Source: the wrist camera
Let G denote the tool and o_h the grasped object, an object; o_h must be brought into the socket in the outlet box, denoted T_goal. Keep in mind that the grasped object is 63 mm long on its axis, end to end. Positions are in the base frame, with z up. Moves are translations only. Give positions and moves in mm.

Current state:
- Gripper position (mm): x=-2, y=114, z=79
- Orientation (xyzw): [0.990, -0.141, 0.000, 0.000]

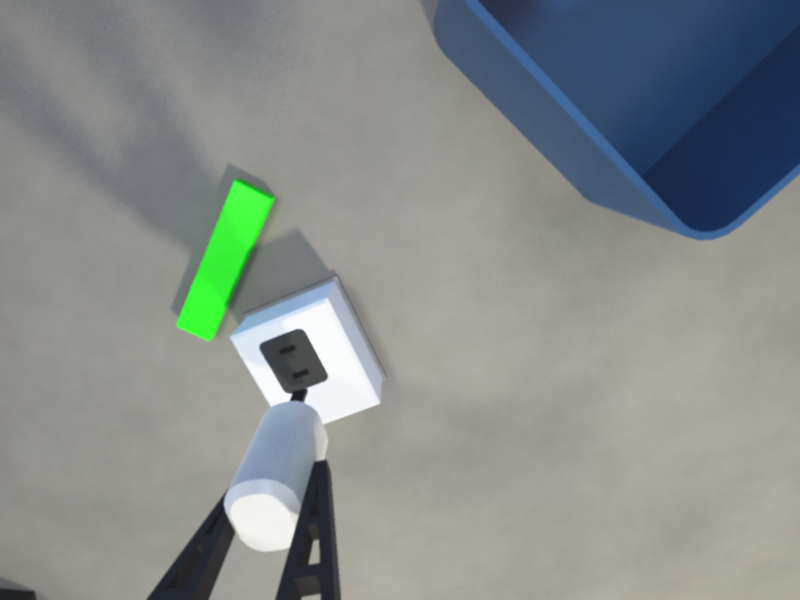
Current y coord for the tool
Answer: 114 mm
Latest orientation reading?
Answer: [0.990, -0.141, 0.000, 0.000]
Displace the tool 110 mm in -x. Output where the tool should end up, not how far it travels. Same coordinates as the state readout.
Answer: x=-112, y=114, z=79
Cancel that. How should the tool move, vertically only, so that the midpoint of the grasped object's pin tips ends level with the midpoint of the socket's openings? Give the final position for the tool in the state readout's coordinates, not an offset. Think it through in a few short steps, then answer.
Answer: Now at x=-2, y=114, z=79
Move by x=0, y=0, z=-11
x: -2 + 0 = -2
y: 114 + 0 = 114
z: 79 - 11 = 68
Final answer: x=-2, y=114, z=68
